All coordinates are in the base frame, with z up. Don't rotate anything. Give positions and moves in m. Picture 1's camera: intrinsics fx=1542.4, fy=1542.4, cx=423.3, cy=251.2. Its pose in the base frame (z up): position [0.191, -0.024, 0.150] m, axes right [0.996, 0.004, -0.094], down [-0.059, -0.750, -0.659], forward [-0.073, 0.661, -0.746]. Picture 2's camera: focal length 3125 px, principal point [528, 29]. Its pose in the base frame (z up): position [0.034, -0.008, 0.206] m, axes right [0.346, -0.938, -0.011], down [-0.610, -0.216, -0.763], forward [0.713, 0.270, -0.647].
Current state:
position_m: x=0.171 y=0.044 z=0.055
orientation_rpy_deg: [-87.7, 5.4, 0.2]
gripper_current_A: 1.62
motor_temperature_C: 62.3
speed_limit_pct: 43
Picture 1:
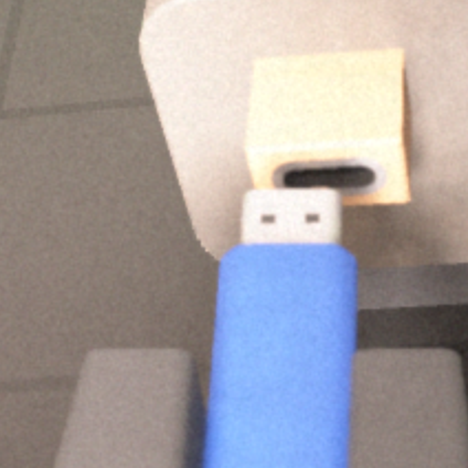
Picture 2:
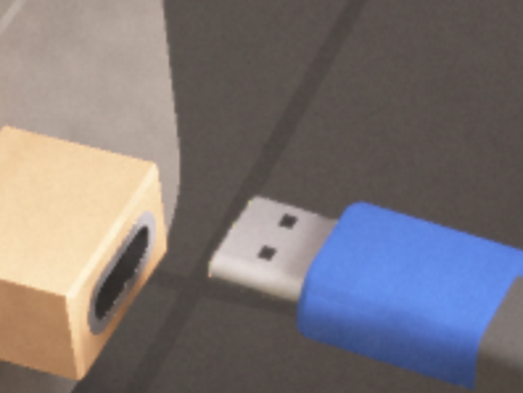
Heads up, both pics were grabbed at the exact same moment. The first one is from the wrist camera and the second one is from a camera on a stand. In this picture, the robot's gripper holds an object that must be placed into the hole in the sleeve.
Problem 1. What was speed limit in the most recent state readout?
43%

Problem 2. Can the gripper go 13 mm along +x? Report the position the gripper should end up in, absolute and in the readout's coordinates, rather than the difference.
x=0.184 y=0.044 z=0.055
